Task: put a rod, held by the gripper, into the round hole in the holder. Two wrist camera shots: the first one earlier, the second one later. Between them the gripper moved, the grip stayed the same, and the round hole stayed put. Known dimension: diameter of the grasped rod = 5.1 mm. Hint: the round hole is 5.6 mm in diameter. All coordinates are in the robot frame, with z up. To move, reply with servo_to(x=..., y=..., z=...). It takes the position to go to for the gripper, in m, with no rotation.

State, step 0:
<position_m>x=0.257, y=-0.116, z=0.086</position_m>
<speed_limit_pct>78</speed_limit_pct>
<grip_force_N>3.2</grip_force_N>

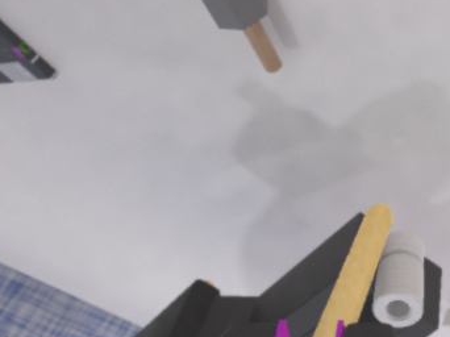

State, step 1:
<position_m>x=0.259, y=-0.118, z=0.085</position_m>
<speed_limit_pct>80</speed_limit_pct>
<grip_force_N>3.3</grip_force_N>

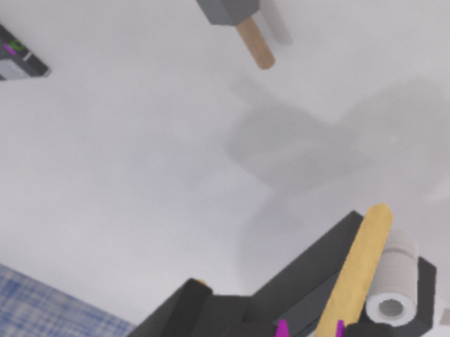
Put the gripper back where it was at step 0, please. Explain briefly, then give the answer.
Now at x=0.259, y=-0.118, z=0.085
Move by x=-0.002, y=0.002, z=0.001
x: 0.259 - 0.002 = 0.257
y: -0.118 + 0.002 = -0.116
z: 0.085 + 0.001 = 0.086
Final answer: servo_to(x=0.257, y=-0.116, z=0.086)
